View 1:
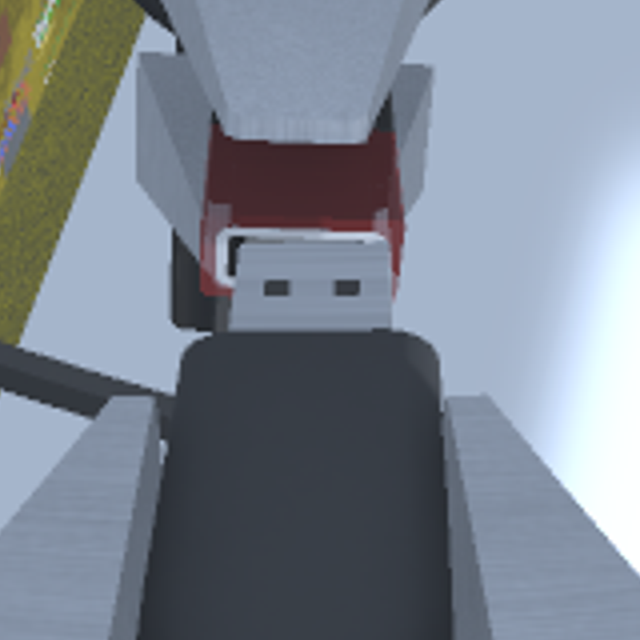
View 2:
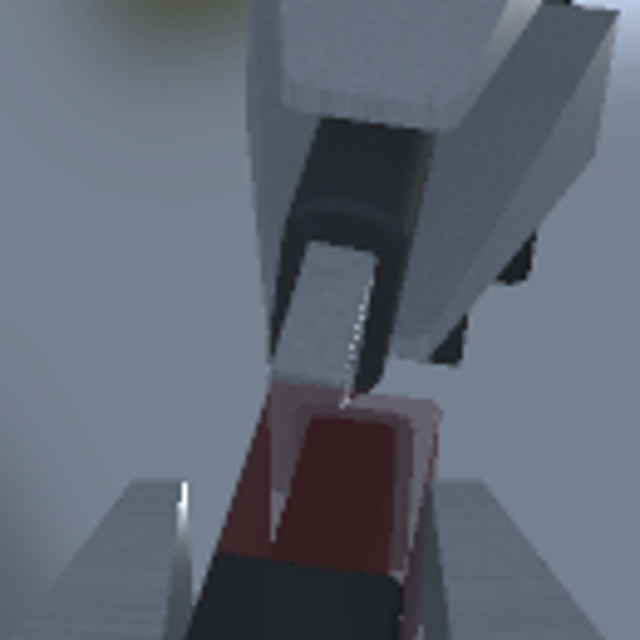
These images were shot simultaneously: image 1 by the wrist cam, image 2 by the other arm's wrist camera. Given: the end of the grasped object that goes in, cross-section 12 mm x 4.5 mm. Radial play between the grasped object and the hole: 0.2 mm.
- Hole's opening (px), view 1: [300, 260]
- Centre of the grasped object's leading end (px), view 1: [315, 261]
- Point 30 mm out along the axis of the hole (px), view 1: [301, 541]
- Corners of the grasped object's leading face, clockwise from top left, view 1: [239, 241], [390, 238], [391, 279], [243, 282]
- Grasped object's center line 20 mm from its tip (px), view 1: [305, 447]
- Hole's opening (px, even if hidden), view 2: [351, 492]
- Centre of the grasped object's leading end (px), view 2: [297, 438]
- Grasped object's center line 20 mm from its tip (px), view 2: [354, 233]
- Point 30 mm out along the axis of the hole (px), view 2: [423, 196]
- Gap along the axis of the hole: 4.8 mm
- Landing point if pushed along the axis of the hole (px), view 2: [280, 493]
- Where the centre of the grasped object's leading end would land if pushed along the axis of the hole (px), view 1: [315, 223]
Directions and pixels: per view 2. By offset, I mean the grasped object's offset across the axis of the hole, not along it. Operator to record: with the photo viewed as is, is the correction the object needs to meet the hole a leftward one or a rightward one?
Rightward
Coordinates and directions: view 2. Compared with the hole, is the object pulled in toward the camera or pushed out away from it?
Pushed out
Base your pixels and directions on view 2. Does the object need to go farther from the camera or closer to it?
Closer to the camera, by 1.7 mm.
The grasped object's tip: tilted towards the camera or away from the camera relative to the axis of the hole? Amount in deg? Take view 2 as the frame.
2.5° away
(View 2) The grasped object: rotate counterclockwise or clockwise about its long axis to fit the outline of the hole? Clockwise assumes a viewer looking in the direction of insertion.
Clockwise
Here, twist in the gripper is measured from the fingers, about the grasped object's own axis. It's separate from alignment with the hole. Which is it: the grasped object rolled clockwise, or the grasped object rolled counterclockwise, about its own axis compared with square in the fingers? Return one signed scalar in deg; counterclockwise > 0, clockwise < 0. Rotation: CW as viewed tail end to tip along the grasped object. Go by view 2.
3.2
